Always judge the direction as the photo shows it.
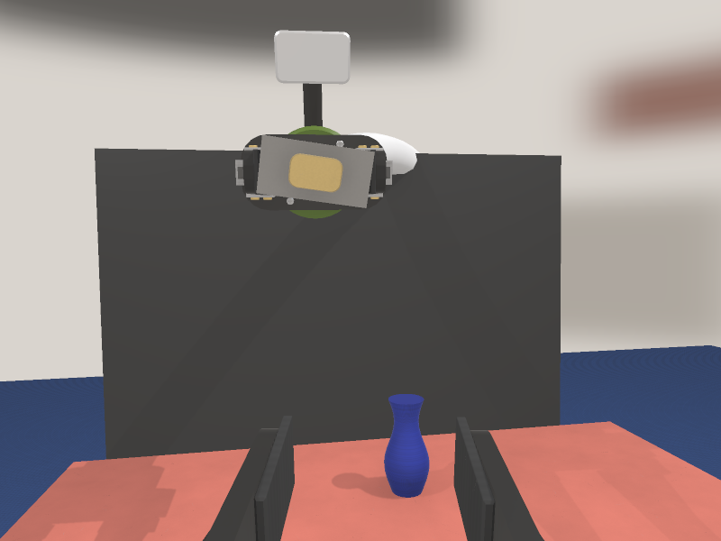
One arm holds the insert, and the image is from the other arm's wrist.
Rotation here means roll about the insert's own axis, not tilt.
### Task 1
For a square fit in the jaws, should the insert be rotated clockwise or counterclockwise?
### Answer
Counterclockwise
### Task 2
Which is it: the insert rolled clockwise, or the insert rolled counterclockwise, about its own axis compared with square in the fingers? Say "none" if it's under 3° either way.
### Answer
Clockwise
